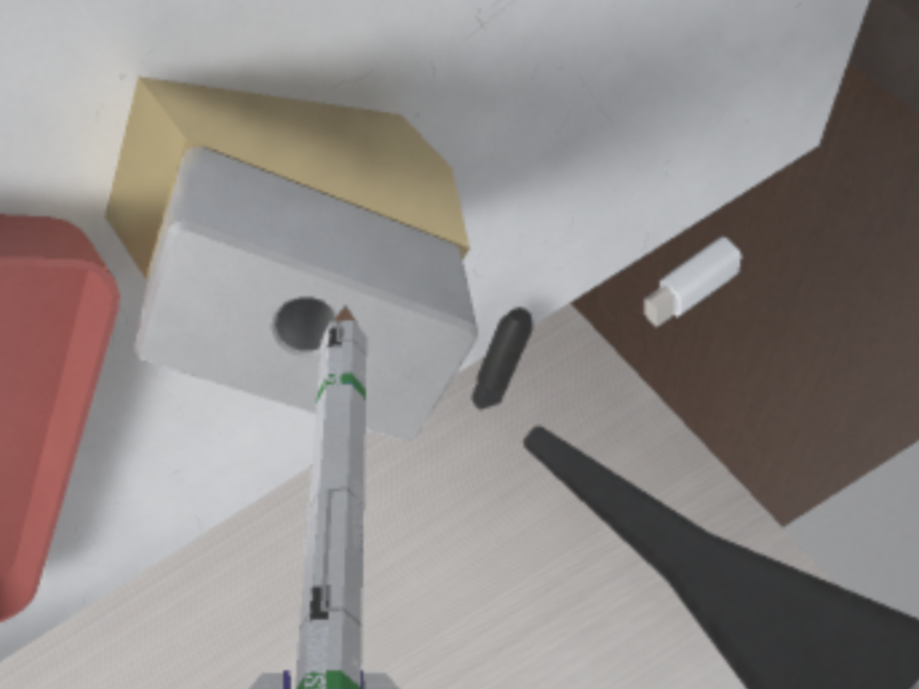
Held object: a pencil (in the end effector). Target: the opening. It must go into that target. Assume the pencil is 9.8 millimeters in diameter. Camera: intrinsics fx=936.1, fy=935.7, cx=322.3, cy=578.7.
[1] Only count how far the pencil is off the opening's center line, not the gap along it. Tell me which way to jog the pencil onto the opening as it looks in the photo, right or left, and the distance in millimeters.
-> Left, 9.1 millimeters

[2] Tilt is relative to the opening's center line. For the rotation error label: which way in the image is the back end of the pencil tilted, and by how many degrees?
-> Left, 3°

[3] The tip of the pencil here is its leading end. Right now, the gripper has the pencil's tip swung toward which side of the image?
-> Right

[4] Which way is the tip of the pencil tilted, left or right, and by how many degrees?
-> Right, 3 degrees

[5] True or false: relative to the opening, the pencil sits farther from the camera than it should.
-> False
